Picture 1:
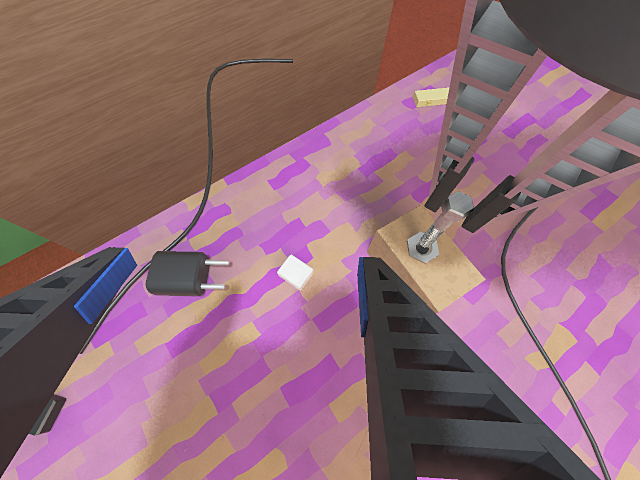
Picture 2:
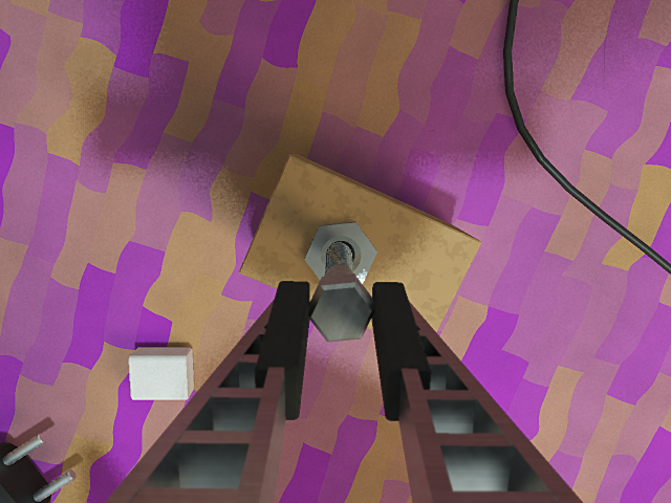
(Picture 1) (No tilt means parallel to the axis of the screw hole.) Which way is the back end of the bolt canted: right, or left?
It's canted left.
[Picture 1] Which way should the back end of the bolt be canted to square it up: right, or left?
It should be canted right.
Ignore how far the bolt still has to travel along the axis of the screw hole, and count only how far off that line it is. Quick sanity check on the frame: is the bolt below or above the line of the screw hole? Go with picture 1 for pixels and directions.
Above
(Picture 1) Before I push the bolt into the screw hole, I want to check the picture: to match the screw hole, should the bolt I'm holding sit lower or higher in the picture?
lower
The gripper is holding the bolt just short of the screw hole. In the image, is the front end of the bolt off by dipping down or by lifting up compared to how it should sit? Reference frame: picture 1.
up
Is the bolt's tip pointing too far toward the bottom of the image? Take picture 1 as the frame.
No
